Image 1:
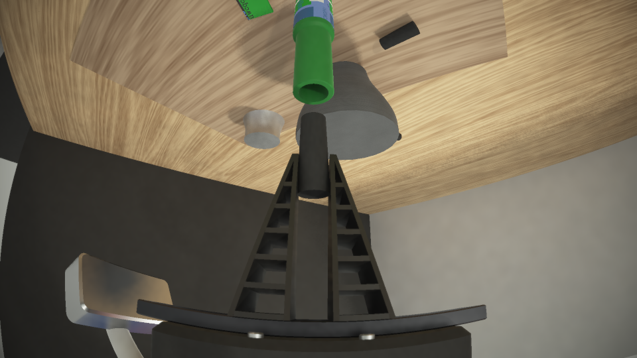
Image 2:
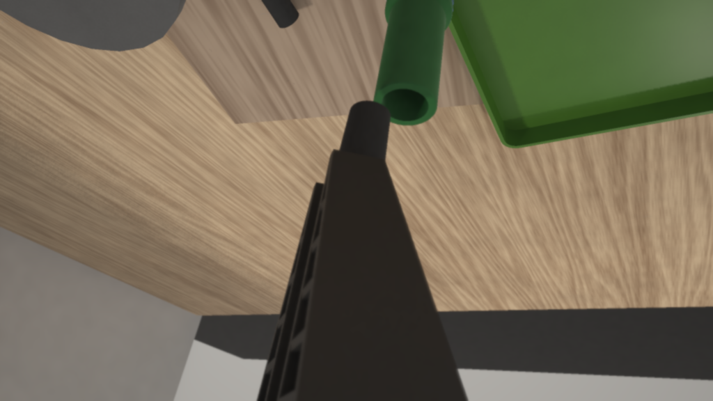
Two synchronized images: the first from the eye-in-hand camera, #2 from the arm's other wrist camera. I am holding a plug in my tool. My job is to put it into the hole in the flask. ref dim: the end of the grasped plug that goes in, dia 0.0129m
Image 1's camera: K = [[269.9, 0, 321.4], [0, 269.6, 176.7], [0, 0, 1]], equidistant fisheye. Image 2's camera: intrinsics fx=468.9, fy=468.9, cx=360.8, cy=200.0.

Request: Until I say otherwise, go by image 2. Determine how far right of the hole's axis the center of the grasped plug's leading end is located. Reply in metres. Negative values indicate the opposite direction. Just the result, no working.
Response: -0.009
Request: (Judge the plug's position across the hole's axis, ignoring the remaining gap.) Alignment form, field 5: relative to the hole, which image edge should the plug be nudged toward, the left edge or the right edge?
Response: Right edge
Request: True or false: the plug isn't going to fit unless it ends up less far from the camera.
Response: False
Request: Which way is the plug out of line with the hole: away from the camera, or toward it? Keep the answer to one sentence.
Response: It is out of line toward the camera.
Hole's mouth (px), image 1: [313, 93]
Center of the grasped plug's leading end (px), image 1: [313, 118]
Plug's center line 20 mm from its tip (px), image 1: [313, 157]
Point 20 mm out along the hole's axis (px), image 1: [313, 130]
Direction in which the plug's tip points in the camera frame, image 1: [-0.02, -0.94, 0.34]
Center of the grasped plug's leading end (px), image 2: [370, 114]
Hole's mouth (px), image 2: [404, 105]
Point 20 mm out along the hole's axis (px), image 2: [397, 160]
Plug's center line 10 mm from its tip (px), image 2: [364, 142]
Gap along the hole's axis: 0.008 m
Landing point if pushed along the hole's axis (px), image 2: [373, 94]
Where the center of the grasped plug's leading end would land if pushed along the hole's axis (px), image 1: [313, 105]
